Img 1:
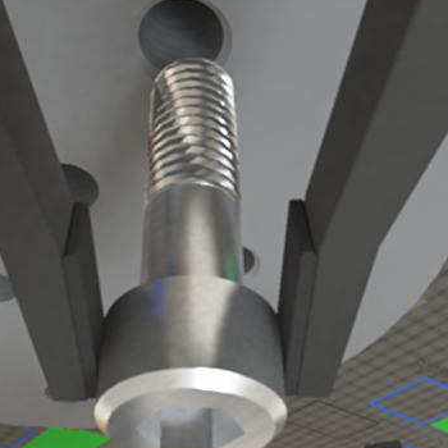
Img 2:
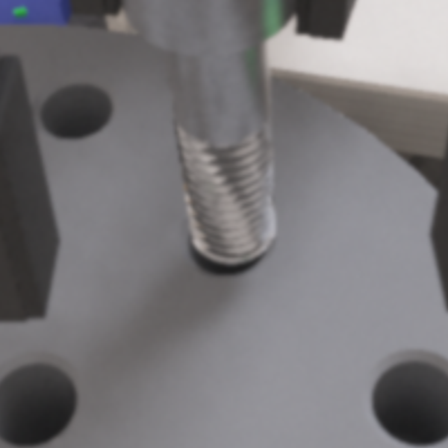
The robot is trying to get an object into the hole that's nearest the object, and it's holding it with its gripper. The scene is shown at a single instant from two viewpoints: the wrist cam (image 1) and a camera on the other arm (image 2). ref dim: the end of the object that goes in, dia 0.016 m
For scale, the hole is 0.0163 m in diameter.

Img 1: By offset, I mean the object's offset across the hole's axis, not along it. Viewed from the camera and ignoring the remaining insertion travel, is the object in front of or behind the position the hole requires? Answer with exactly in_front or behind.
behind
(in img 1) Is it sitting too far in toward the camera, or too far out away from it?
Too far out away from it
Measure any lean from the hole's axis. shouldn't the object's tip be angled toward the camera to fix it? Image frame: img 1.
yes
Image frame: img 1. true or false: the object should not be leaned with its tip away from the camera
true
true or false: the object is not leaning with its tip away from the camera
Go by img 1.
false
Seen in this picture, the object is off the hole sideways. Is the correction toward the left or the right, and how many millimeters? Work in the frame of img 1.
Toward the left, 2.5 mm
